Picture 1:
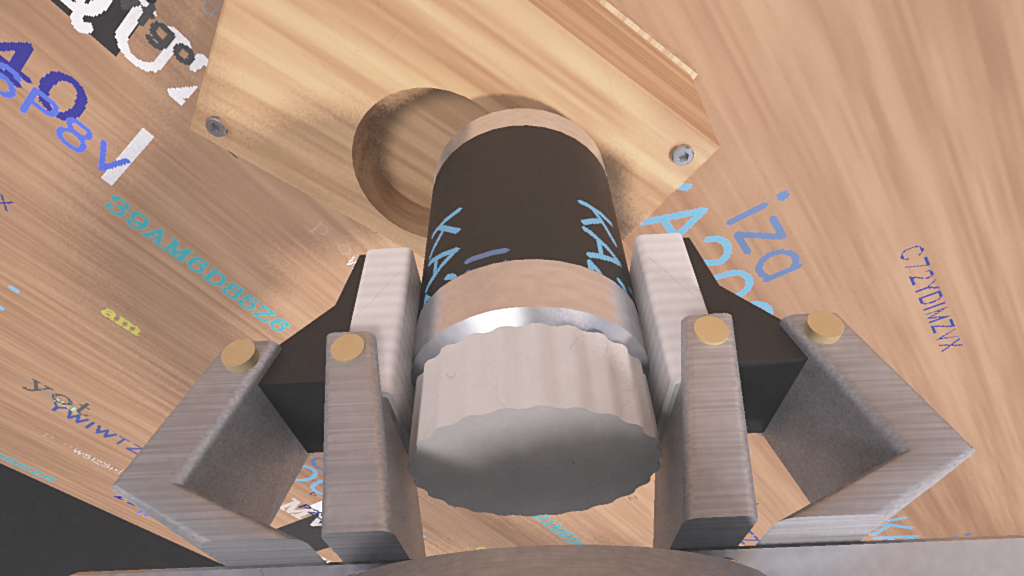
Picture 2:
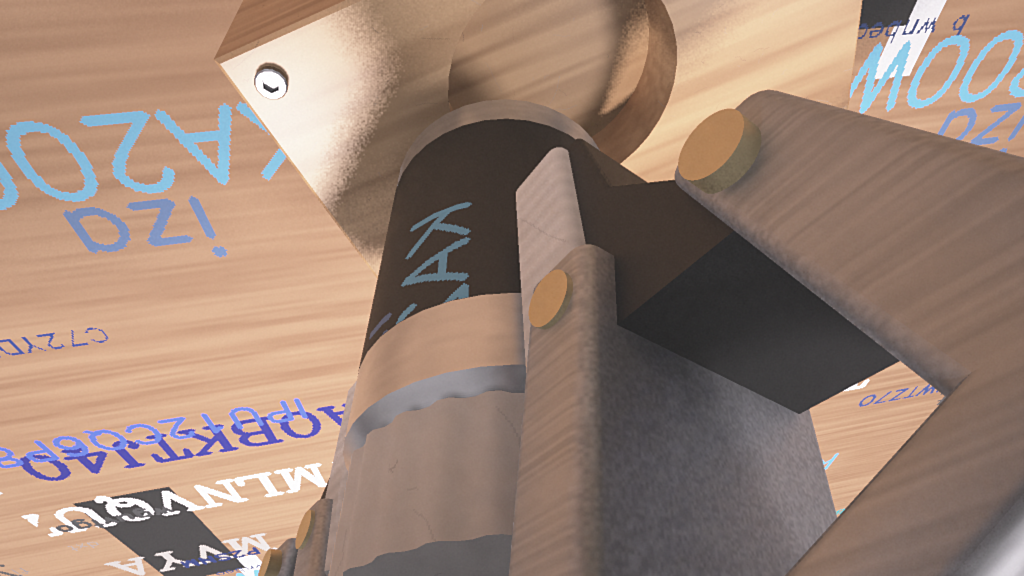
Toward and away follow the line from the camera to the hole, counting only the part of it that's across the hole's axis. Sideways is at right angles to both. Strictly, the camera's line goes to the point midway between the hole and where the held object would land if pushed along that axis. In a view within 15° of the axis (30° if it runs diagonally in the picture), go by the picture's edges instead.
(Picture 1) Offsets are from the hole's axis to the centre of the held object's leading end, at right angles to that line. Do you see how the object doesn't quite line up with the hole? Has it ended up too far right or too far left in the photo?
It's ended up too far right.

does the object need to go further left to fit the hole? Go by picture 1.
yes

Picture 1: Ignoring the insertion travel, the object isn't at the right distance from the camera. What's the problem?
It's too close to the camera.

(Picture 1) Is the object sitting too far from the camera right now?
No

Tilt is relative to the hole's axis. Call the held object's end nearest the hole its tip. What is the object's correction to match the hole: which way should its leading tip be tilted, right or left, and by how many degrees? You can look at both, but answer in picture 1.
Right, 8 degrees

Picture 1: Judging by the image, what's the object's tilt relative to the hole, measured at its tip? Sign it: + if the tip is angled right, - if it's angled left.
-8°

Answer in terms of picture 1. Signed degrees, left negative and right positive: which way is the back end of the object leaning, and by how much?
+8°

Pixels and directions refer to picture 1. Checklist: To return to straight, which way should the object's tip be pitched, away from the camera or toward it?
The tip should be pitched 5° away from the camera.
